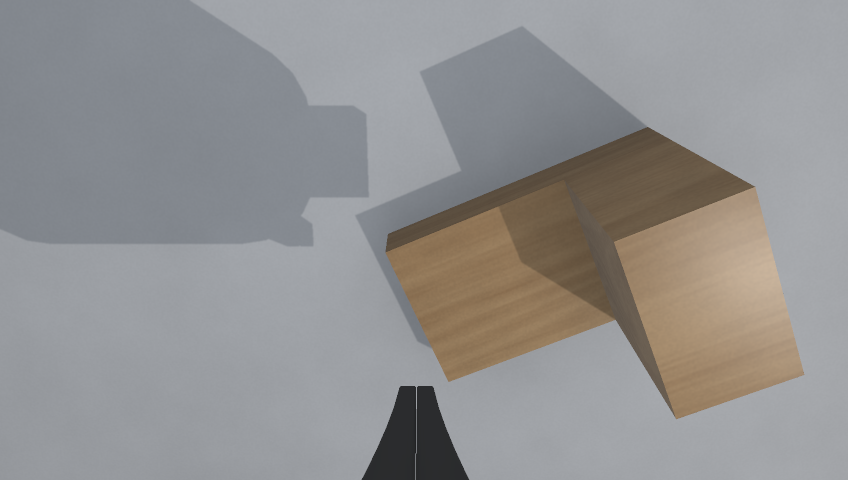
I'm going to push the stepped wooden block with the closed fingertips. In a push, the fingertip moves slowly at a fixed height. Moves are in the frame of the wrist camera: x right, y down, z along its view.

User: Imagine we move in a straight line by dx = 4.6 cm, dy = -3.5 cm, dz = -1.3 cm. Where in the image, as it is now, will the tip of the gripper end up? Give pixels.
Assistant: [634, 246]

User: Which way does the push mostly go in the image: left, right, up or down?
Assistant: right

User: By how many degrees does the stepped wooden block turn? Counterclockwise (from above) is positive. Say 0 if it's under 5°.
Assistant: -16
